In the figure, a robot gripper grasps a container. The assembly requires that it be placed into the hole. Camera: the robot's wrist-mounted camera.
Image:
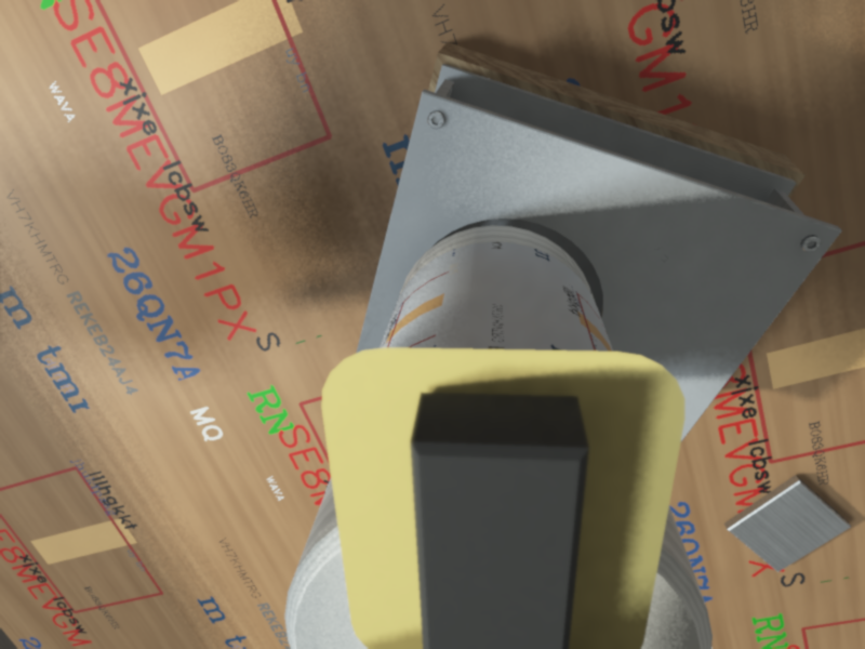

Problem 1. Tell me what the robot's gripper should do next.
Tilt the container's tail end 3° to the left and 8° further from the camera, pivoting on its leading end. Shift the container 3 mm to the right. Then slide it straight in.
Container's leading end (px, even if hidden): (494, 317)
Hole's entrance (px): (504, 307)
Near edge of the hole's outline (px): (515, 219)
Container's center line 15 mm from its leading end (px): (494, 340)
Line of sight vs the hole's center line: 32°
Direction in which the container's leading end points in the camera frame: [0.10, -0.44, 0.89]
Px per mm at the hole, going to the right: 3.2
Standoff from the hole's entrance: 6 mm
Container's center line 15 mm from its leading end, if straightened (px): (490, 346)
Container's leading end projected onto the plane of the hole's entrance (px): (495, 306)
